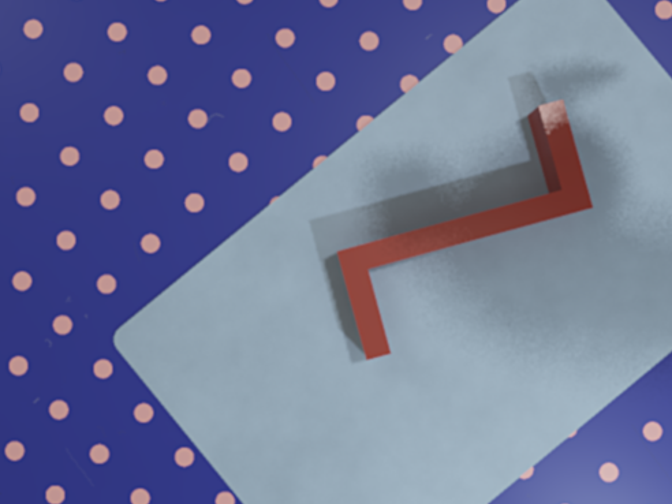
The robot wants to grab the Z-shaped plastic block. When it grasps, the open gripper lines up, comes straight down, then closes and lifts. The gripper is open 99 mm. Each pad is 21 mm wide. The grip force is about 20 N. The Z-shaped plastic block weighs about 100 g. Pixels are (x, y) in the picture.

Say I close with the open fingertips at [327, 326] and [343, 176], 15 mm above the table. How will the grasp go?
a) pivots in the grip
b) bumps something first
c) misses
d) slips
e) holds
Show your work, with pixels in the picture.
Way in: clear.
The fingers overlap it by 10 mm from their tips.
They meet a corner or a slope.
That's too steep for friction to hold.
Answer: d
